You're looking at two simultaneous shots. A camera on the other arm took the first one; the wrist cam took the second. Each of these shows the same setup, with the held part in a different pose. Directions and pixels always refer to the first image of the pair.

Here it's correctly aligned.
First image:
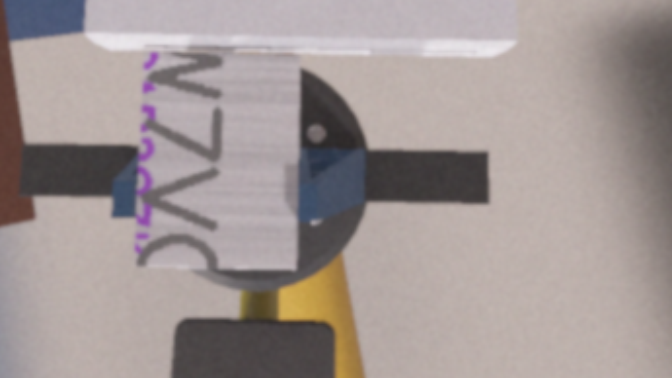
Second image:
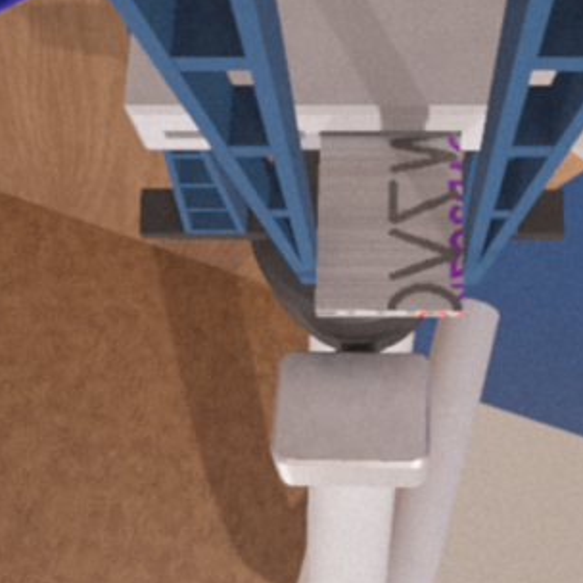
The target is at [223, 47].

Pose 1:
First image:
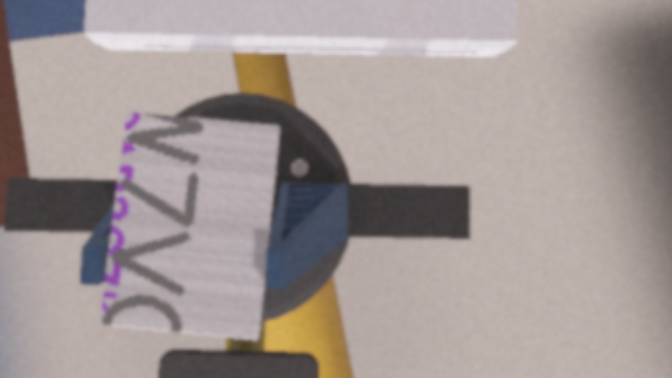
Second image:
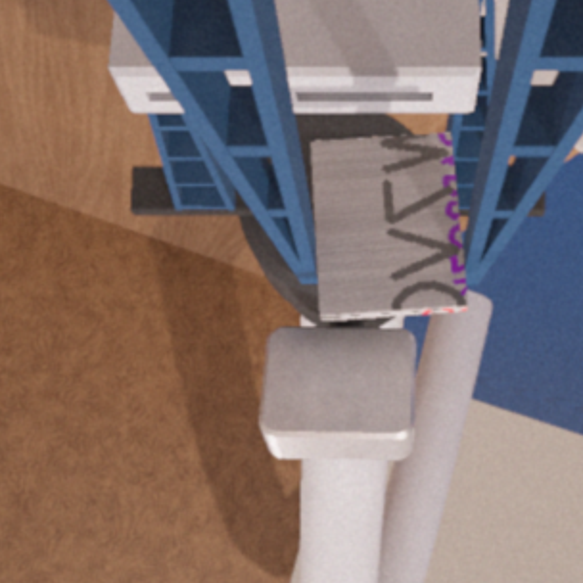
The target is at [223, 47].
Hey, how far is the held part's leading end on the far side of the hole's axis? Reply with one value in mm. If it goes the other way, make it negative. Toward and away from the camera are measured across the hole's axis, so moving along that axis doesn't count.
4

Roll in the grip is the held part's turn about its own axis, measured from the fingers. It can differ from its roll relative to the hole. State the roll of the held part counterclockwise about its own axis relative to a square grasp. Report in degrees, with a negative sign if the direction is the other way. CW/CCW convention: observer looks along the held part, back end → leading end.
0

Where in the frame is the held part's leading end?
[203, 118]

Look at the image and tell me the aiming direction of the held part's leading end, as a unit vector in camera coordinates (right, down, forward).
[0.09, -0.98, 0.16]

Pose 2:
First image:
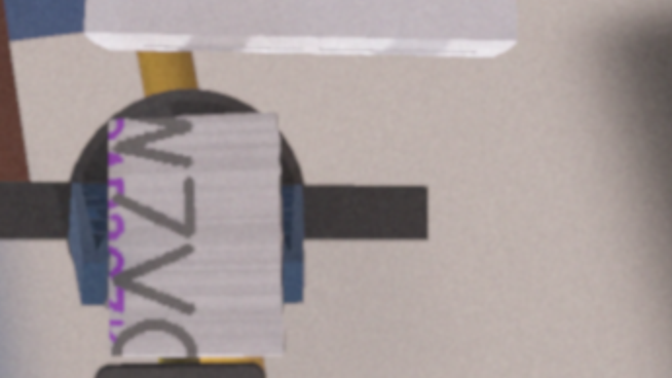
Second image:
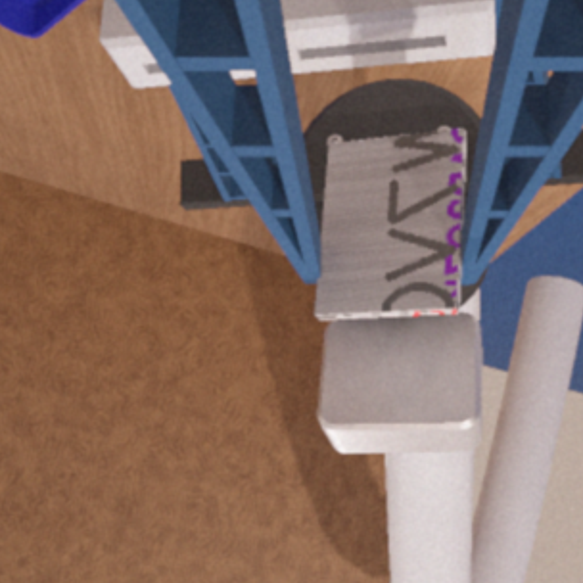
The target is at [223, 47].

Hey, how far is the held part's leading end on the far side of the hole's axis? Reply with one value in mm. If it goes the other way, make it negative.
-9

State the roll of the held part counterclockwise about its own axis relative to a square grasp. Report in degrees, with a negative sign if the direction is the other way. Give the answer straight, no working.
17

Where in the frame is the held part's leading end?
[193, 116]

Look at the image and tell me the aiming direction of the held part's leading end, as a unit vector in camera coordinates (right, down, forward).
[-0.04, -0.99, 0.16]

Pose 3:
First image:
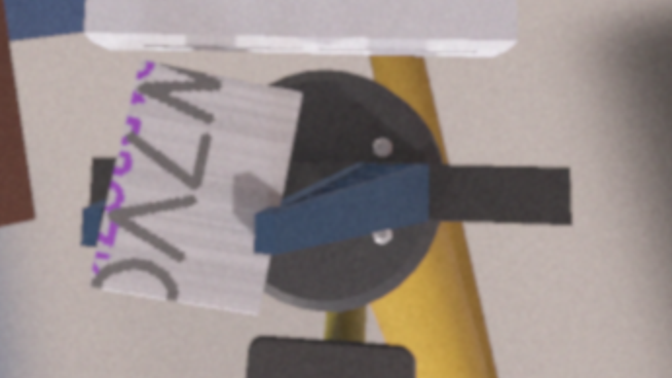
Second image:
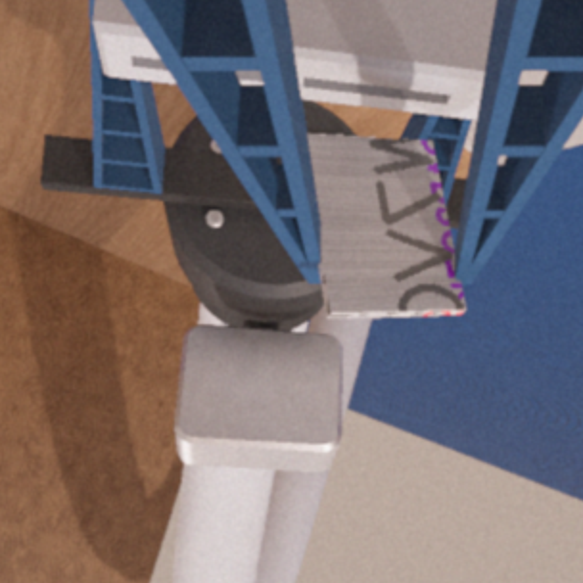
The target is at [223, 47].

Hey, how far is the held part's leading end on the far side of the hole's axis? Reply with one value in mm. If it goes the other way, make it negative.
-7

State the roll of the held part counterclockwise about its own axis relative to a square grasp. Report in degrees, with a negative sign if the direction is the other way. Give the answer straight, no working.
-22

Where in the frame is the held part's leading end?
[221, 76]

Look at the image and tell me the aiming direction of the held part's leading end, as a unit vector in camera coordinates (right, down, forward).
[0.19, -0.97, 0.15]

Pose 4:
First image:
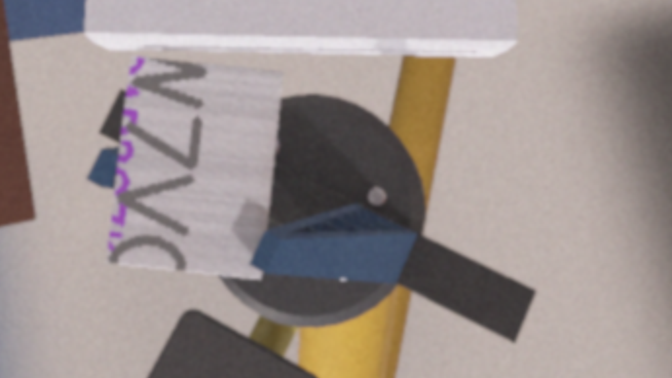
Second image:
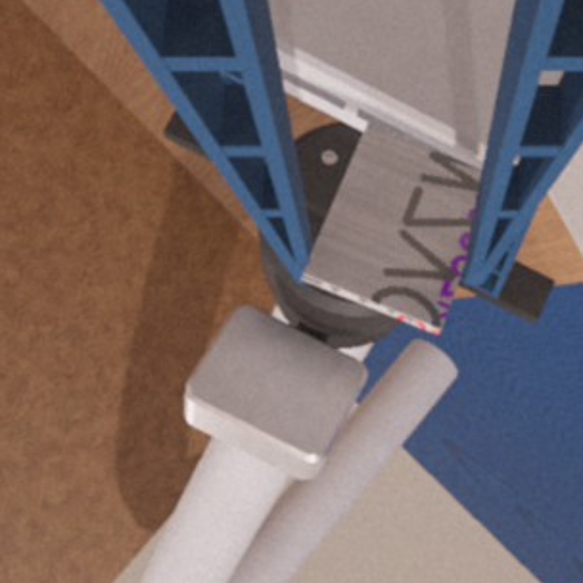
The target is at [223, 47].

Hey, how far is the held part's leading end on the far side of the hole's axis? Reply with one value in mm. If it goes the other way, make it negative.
3

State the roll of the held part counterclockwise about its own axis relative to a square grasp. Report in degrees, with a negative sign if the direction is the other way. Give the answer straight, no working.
-12

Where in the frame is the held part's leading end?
[207, 63]

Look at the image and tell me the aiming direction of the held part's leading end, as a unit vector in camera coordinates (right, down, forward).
[0.10, -0.99, 0.09]
